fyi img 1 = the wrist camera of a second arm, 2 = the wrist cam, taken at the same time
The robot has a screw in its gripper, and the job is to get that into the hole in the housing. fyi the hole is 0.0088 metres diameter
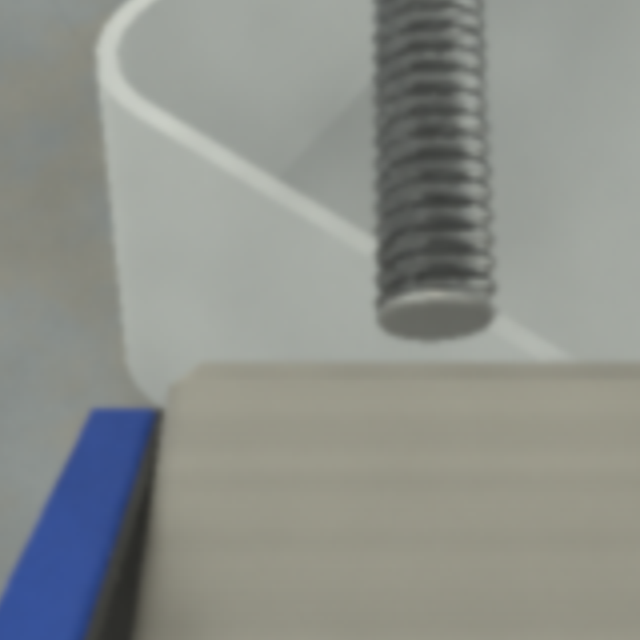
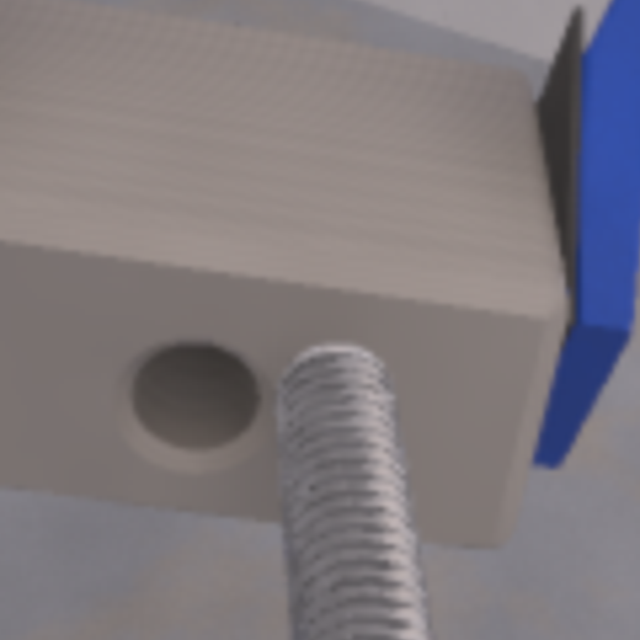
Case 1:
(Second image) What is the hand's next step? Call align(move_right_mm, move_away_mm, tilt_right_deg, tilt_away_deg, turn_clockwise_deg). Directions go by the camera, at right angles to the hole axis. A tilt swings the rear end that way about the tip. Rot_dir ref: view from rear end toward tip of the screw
align(-9.2, 4.9, -4, 1, 0)
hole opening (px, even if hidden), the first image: (574, 419)
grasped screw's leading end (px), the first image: (436, 322)
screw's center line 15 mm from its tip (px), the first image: (431, 110)
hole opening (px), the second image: (194, 406)
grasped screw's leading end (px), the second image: (334, 391)
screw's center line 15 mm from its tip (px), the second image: (350, 531)
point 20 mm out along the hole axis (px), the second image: (171, 598)
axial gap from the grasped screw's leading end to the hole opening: 4 mm
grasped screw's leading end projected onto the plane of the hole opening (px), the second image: (335, 354)
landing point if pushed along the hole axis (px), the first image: (433, 390)
